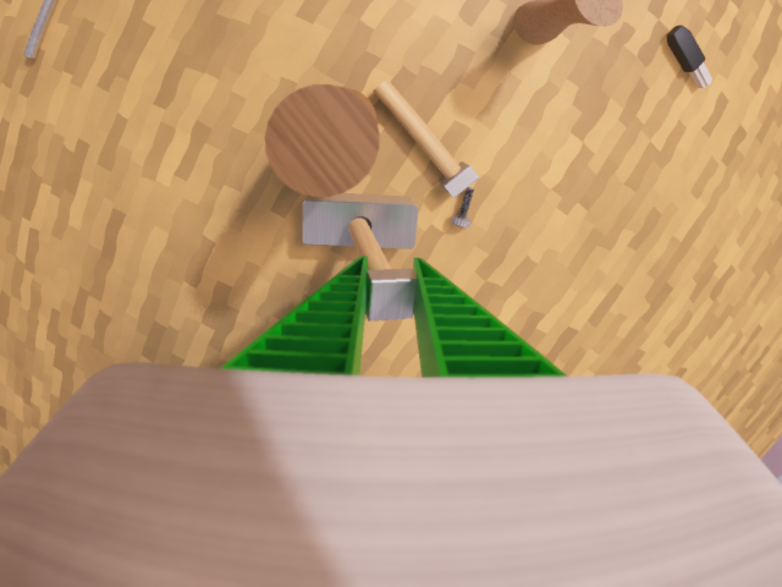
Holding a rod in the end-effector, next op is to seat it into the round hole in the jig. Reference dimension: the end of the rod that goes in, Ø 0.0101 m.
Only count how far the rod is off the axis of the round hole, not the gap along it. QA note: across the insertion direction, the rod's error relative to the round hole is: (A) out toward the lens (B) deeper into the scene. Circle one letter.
A

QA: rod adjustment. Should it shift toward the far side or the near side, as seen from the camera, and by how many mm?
Far side, 1.0 mm

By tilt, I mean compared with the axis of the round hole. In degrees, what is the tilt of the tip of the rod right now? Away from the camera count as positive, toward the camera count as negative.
-7°

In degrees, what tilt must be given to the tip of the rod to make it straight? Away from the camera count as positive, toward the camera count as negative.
+7°

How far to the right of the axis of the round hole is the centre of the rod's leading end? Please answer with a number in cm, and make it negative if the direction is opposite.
-0.15

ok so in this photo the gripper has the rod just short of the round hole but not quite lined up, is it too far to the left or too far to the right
too far to the left

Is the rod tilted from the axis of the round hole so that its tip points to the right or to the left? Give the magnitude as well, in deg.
Left, 10°

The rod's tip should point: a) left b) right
b

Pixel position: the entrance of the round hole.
(361, 226)

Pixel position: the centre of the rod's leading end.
(358, 227)

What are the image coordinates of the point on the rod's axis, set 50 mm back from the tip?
(380, 273)

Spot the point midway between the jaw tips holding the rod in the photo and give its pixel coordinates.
(390, 276)

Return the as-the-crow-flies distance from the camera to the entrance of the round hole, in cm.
23.0 cm

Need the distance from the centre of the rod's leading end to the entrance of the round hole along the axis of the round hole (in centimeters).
0.44 cm

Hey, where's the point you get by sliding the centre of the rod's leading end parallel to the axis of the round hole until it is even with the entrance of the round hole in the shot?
(358, 224)
